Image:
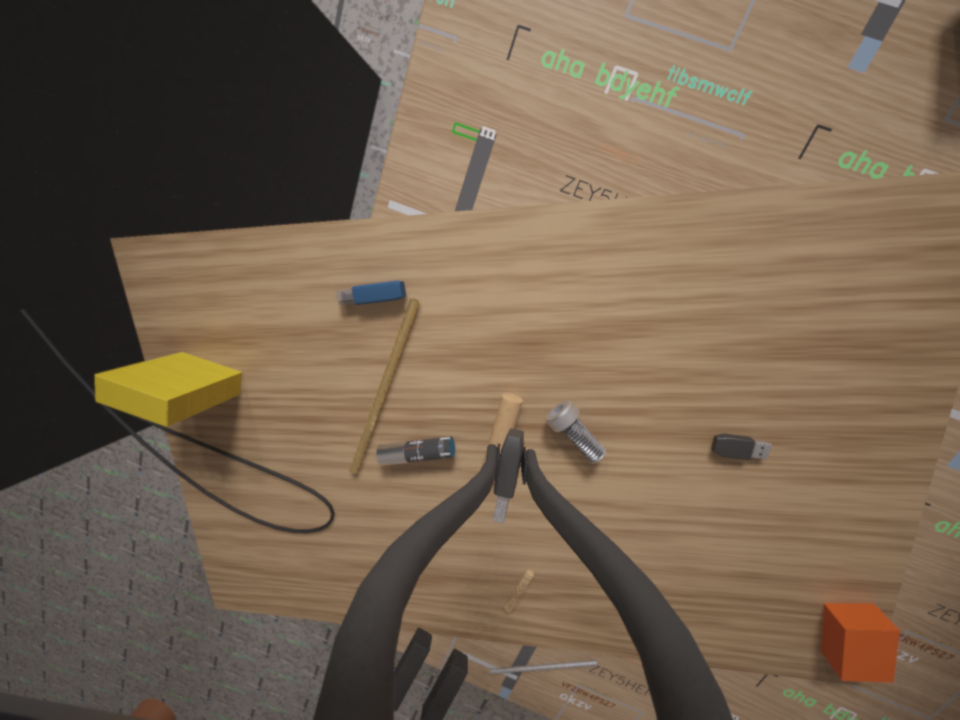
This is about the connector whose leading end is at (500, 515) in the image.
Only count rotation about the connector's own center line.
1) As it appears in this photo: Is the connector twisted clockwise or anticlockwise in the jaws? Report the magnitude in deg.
clockwise, 8 degrees
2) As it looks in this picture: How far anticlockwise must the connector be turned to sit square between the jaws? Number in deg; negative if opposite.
8
